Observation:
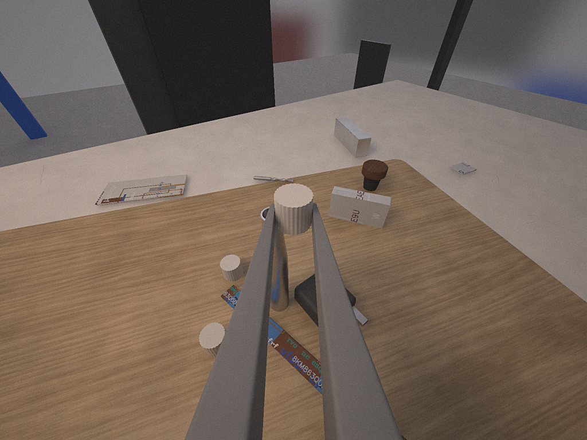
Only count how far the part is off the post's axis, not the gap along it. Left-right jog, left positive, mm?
12.2 mm

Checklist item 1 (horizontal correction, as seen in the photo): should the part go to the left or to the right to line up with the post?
Left

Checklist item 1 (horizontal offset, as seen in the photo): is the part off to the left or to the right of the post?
Right

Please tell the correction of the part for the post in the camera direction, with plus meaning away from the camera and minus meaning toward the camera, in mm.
+14.0 mm

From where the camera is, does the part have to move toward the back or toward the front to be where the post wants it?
back
